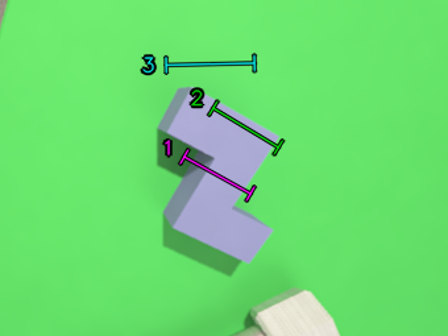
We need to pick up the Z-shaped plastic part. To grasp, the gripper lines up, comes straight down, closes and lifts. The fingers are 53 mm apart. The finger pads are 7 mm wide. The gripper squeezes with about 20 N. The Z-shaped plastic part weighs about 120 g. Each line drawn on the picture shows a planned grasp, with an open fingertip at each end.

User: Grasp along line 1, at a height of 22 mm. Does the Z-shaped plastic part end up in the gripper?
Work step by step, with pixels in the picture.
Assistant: Open fingertips: (184, 156) and (250, 193)
Way in: clear.
The fingers overlap it by 10 mm from their tips.
Width at the pads: 27 mm
Once gripped, the pads press on it head-on.
Weight: about 120 g
Center of mass: (214, 178), 3 mm horizontally from the middle of where it's gripped
The pads can hold that.
Answer: Yes.
